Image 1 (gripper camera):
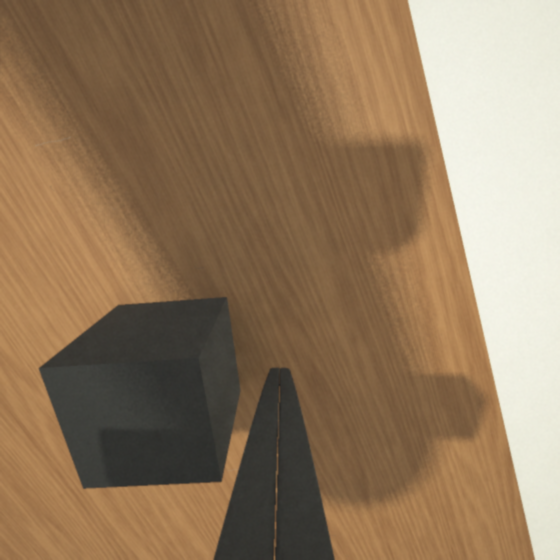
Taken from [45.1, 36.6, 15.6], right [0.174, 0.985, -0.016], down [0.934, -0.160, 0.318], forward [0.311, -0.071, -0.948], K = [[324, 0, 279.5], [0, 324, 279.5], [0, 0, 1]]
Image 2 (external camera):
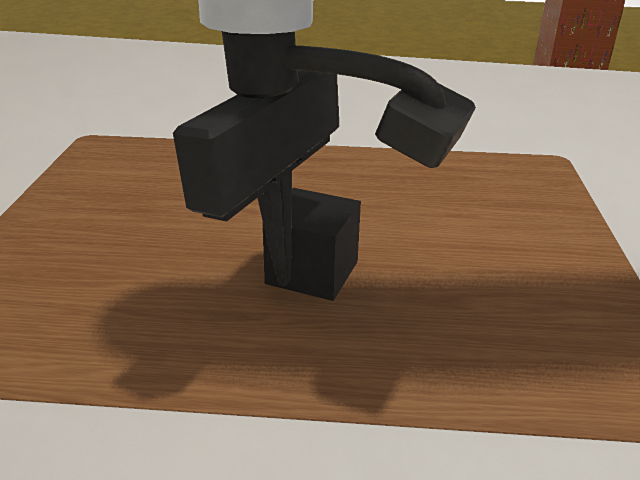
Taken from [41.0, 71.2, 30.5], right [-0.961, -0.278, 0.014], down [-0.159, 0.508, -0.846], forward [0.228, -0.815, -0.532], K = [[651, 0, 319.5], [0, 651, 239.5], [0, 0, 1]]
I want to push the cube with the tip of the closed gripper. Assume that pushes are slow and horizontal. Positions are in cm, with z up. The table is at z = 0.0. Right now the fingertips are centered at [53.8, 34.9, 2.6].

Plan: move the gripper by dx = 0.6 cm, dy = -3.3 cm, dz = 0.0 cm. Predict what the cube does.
It slides, and turns clockwise by about 15° (seen from above).
